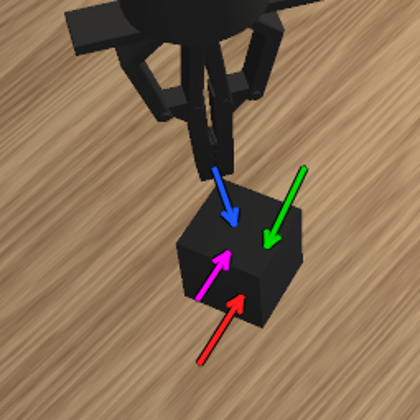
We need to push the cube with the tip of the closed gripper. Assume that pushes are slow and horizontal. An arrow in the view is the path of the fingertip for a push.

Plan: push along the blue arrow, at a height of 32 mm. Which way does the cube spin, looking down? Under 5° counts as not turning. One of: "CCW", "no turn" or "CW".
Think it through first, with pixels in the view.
The push goes from (214, 169) to (234, 223).
In the view, it goes mostly down.
The center of mass is at (241, 253). Projected to the push's height, it's at (240, 242).
The push's line passes through the center of mass.
Pushing down, through the center of mass, slides it with almost no turn.
Answer: no turn
